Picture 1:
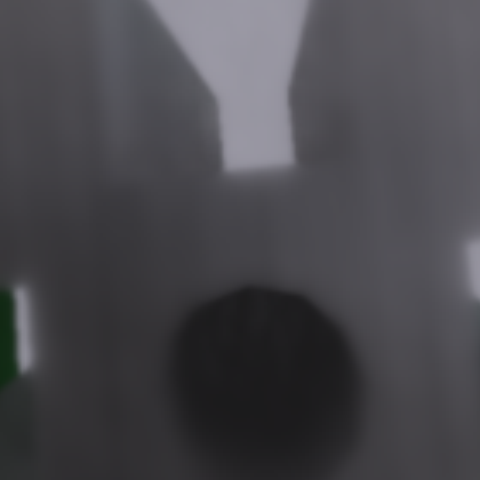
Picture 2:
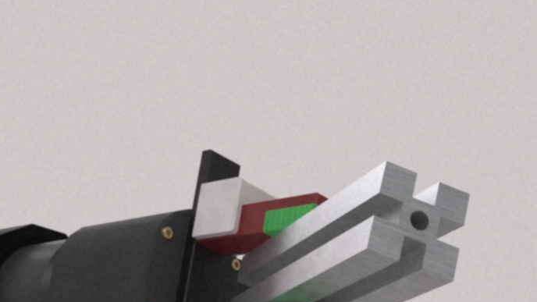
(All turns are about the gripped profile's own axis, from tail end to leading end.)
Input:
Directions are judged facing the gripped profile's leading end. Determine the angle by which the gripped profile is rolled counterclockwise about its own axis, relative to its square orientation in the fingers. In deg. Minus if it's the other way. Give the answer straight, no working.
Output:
-6

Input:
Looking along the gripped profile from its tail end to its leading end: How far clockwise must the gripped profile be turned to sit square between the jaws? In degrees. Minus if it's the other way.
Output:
6

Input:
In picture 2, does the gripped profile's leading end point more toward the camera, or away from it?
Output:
toward
